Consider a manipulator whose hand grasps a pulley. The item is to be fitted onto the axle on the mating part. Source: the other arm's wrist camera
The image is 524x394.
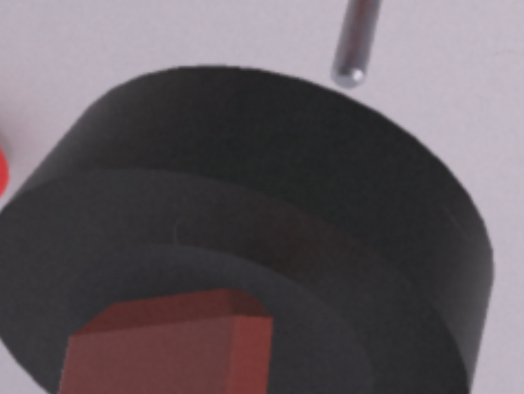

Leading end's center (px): (278, 230)
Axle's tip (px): (346, 82)
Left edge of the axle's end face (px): (334, 80)
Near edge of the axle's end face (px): (348, 76)
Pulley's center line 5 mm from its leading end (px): (254, 280)
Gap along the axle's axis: 15.8 mm
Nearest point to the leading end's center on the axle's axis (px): (311, 235)
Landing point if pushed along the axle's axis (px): (318, 77)
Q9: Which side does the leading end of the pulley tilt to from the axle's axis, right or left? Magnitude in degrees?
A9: Right, 10.0°
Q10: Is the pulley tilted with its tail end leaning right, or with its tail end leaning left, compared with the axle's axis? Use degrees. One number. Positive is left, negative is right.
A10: 10.0
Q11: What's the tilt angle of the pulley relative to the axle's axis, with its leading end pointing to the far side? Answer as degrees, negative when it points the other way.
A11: 12.8
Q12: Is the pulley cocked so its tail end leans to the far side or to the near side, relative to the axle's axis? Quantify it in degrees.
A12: Near side, 12.8°
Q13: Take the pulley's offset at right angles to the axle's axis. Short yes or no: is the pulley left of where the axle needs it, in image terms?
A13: Yes
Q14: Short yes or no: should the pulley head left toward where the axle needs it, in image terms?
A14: No
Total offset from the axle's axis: 2.9 mm
